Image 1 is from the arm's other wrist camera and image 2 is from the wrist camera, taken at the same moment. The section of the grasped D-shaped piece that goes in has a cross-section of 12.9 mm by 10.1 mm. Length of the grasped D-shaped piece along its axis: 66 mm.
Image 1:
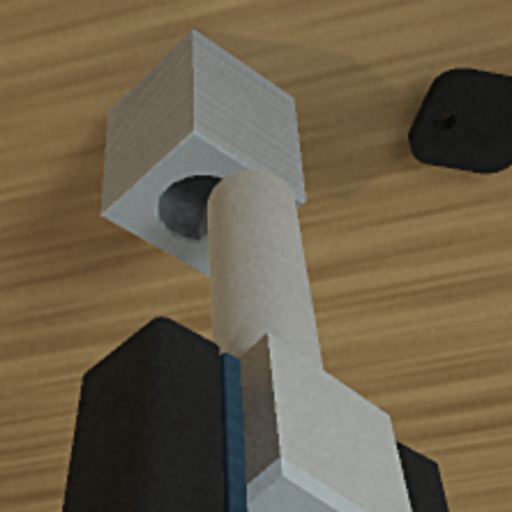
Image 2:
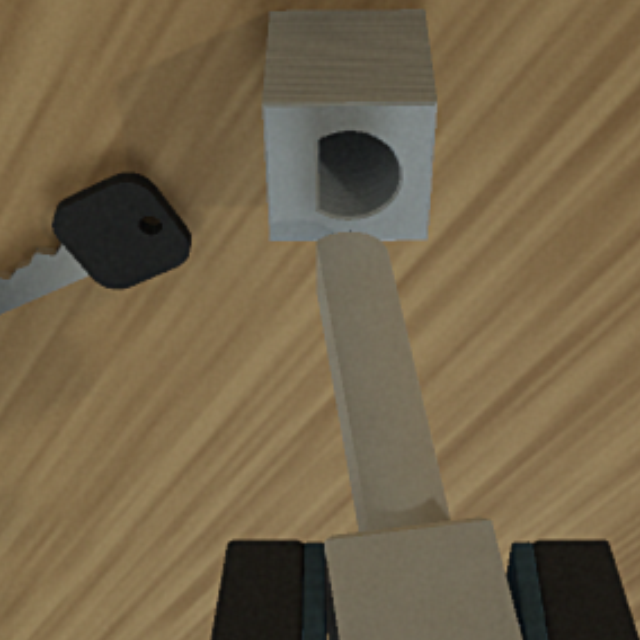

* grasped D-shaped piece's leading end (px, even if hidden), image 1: (251, 206)
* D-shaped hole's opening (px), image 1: (202, 210)
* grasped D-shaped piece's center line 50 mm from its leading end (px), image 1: (276, 446)
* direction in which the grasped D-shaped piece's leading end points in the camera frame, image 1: [0.01, -0.51, 0.86]
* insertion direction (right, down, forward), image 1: [0.01, -0.69, 0.73]
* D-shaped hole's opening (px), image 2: (349, 176)
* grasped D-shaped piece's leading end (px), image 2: (342, 261)
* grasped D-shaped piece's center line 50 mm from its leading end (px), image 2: (409, 597)
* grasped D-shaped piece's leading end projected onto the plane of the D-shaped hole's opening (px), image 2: (342, 233)
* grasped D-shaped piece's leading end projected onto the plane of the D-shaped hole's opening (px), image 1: (249, 177)
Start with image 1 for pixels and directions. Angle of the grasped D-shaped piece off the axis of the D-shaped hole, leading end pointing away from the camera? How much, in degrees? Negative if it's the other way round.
13
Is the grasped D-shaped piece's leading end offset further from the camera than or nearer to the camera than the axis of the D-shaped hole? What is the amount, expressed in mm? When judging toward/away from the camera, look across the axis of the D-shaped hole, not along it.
nearer, 6 mm
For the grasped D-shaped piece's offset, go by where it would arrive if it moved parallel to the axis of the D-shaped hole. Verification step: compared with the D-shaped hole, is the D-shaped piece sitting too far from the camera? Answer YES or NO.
NO
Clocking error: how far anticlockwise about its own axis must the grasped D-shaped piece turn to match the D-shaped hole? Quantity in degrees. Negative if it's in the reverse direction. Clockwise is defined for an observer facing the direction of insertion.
0
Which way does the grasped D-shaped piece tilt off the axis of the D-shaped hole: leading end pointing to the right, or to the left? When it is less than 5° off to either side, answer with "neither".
neither
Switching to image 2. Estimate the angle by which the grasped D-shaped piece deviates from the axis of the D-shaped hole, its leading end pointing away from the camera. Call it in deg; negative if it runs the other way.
-10
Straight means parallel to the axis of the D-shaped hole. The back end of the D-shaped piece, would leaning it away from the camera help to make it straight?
No
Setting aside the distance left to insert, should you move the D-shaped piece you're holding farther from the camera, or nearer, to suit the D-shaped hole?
Nearer
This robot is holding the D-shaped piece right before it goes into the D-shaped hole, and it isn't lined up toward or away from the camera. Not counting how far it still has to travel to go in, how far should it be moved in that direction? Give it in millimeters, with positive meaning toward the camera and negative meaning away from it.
+10 mm
